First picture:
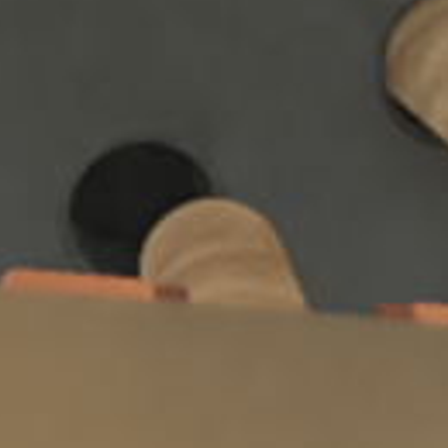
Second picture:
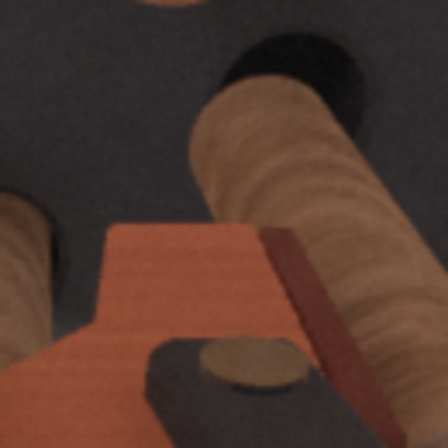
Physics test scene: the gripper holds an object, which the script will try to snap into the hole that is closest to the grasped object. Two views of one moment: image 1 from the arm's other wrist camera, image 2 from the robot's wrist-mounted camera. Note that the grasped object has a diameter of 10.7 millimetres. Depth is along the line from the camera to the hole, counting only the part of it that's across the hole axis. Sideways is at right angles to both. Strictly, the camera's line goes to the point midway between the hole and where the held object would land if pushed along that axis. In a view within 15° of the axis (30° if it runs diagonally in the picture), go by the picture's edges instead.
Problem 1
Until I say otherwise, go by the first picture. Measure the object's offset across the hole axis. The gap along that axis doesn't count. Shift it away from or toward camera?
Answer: Toward
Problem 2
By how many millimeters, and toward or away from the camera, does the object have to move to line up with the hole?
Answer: 2.5 mm toward the camera.
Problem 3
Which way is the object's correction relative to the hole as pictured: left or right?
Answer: Left
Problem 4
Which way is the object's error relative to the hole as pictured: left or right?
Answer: Right
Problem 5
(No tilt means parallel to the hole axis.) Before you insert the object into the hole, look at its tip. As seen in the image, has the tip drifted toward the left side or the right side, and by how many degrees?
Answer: The right side, 4 degrees
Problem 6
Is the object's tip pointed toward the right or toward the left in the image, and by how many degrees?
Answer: Toward the right, 4°
